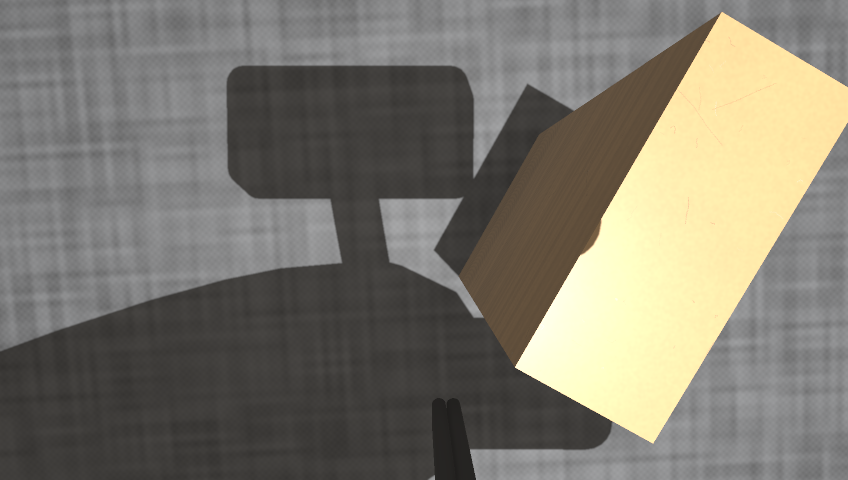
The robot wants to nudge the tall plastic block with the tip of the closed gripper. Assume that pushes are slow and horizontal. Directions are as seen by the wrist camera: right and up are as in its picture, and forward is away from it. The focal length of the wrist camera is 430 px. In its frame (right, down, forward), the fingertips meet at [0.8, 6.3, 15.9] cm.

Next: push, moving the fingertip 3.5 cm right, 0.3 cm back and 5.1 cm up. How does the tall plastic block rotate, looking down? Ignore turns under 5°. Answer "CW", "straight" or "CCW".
CCW

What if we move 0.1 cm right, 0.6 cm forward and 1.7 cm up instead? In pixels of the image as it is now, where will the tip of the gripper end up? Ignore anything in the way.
[446, 361]

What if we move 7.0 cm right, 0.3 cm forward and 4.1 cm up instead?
[631, 298]

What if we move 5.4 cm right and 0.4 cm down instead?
[592, 423]
